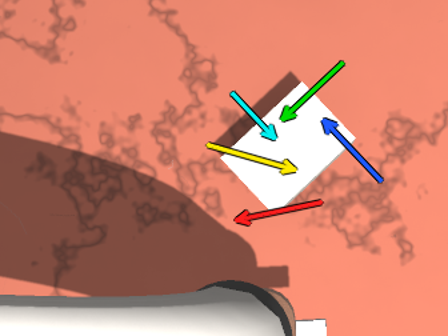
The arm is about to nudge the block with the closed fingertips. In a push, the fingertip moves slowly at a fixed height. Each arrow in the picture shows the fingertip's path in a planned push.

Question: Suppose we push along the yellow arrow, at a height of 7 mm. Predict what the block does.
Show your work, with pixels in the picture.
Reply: The push goes from (208, 145) to (294, 169).
In the picture, it goes mostly right.
The center of mass is at (289, 150).
The push's line passes below the center of mass.
Pushing right, below the center of mass, turns it counterclockwise.
Answer: It slides, and turns counterclockwise by about 50° (seen from above).
